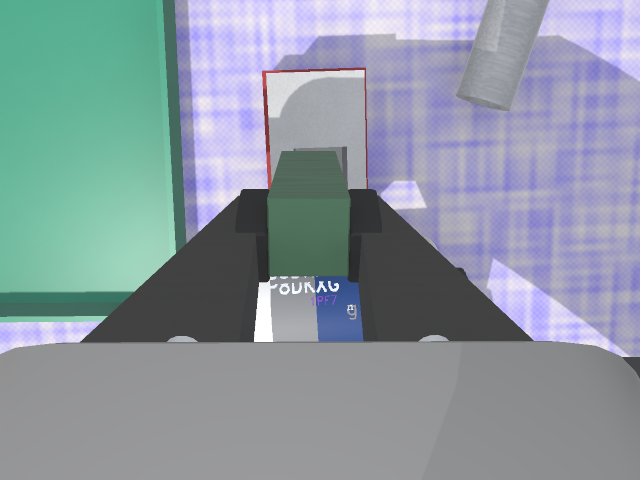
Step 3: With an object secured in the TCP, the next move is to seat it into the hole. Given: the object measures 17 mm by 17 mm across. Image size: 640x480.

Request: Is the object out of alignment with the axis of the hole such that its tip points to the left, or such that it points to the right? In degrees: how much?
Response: 0.0°
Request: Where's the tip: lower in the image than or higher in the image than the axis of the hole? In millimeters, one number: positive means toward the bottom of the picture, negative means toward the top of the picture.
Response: 0
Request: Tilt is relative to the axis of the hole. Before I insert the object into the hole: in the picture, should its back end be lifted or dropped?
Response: Lifted
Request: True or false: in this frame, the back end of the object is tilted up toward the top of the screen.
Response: False
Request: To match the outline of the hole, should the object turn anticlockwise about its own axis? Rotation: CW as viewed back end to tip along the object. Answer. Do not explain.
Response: yes
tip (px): x=308, y=177
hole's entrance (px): x=320, y=174
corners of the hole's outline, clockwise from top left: x=293, y=148, x=346, y=146, x=348, y=199, x=295, y=201
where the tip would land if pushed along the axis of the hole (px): x=308, y=174
